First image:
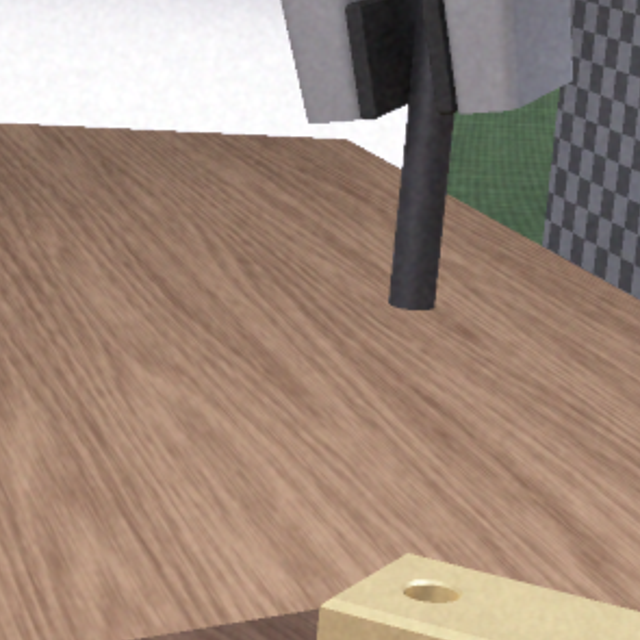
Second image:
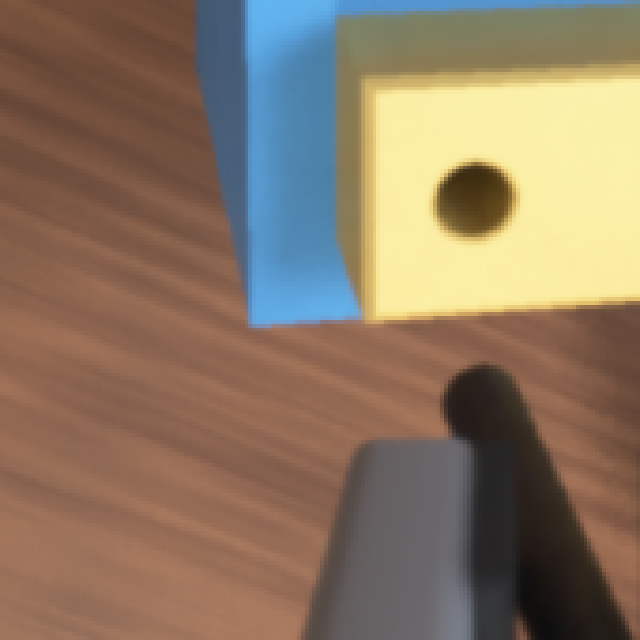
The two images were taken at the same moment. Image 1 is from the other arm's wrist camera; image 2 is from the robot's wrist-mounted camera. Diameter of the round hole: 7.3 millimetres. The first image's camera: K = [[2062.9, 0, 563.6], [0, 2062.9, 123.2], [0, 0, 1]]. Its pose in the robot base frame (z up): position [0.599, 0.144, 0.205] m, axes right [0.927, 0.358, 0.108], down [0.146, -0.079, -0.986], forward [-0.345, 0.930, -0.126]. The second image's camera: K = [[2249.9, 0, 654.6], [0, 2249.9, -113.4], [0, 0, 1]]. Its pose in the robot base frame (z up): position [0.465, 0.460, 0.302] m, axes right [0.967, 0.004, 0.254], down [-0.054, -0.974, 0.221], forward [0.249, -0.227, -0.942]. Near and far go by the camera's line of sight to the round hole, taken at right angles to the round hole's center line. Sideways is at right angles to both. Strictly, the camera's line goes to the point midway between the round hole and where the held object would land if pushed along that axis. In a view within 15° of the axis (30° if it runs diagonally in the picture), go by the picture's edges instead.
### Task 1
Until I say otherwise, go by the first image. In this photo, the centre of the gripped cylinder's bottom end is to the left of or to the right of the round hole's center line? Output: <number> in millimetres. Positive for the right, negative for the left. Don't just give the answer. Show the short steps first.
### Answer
Tip at x=411, y=305, round hole at x=431, y=591
Gap along the axis ≈ 37.5 mm
Pushed straight in, it lands at x=383, y=583
Its miss has a component of 49.1 px to the left
Scale that way ≈ 7.64 px/mm
Offset = 49.1 / 7.64 = 6.4 mm
Final answer: -6.4
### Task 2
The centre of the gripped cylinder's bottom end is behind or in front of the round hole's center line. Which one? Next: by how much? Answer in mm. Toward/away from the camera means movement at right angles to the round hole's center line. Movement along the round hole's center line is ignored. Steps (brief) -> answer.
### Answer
The first image: tip at x=411, y=305, round hole at x=431, y=591
The second image: tip at x=480, y=401, round hole at x=475, y=201
Let g be the gap along the axis, d the offset away from the first image's camera, and s the offset to the right in the first image
s ≈ -6.4 mm
In the first image it looks 35.6 mm out along the axis: 0.94 g + 0.35 d = 35.6
In the second image it looks 13.5 mm out along the axis: 0.39 g - 0.92 d + 0.01 s = 13.5
Solving: g = 37.5 mm, d = 1.1 mm
Final answer: 1.1 mm behind
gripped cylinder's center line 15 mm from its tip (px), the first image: x=423, y=190
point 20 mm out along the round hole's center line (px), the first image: x=447, y=443
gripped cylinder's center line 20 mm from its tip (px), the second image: x=534, y=530
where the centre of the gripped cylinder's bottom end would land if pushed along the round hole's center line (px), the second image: x=406, y=221
